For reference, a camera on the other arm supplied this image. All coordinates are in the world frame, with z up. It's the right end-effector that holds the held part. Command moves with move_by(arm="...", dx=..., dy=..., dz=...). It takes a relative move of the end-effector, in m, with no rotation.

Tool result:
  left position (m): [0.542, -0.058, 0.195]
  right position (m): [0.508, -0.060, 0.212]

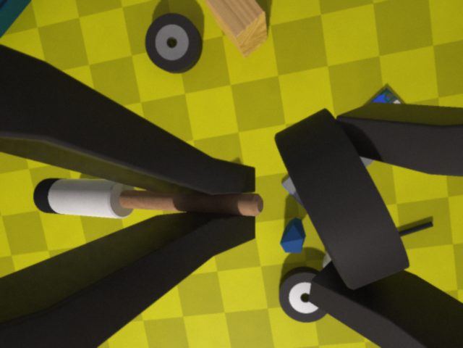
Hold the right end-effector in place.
move_by(arm="right", dx=0.000, dy=0.000, dz=0.000)
